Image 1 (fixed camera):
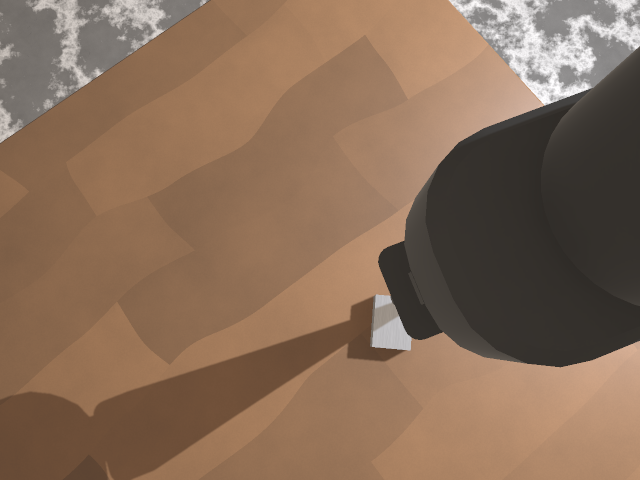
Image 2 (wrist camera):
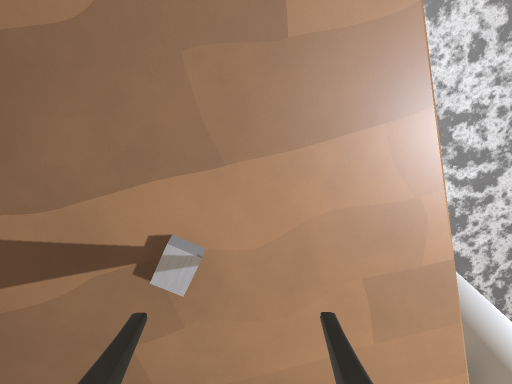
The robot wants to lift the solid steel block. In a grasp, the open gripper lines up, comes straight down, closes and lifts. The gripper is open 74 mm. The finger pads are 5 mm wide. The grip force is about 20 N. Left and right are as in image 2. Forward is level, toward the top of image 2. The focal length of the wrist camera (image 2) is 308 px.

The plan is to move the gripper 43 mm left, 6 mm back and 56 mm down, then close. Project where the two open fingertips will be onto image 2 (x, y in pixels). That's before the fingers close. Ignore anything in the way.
(108, 260) and (229, 259)

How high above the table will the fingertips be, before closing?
8 mm

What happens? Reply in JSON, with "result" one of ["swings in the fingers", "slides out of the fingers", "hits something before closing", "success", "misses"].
{"result": "success"}

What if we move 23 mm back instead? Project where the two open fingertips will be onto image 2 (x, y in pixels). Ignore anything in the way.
(152, 358) and (316, 357)
